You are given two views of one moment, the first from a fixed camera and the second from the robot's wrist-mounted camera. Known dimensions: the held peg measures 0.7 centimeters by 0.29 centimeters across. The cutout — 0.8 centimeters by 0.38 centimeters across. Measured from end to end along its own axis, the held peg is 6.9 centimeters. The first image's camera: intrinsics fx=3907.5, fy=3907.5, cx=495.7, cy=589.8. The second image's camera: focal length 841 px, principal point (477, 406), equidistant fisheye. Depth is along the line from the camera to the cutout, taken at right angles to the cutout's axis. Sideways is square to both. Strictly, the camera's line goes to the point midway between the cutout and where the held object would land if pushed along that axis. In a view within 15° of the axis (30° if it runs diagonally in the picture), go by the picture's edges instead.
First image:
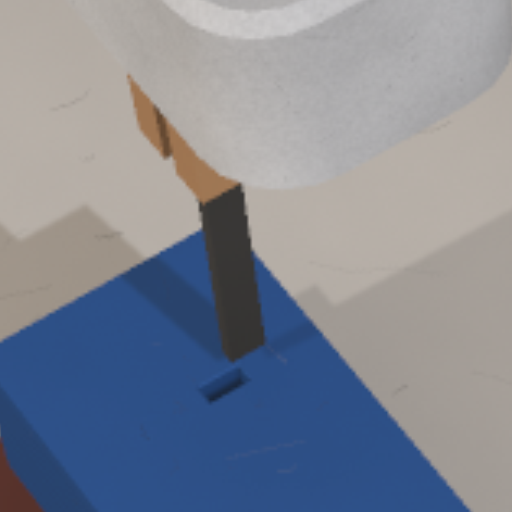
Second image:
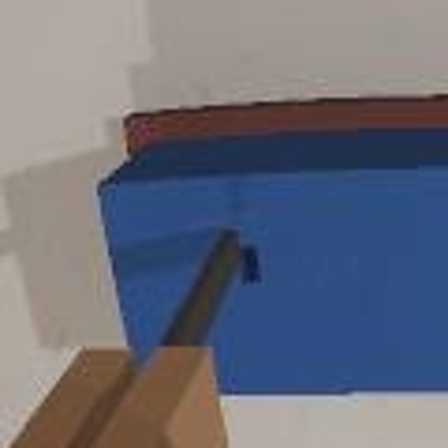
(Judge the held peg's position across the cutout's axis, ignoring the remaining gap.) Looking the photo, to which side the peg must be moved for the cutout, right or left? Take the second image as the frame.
Right

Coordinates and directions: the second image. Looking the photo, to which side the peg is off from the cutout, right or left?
Left

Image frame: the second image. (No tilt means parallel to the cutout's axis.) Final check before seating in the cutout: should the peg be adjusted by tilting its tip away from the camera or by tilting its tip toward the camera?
It should be adjusted by tilting its tip 2° toward the camera.

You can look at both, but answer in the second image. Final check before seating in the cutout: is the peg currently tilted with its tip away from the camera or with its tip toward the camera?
It is tilted with its tip 2° away from the camera.

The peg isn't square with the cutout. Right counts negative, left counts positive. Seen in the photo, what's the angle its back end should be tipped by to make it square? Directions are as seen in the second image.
2°

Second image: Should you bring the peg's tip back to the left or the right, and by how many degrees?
The right, 2°

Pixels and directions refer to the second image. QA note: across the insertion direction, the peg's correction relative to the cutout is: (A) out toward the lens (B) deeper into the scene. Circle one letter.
B
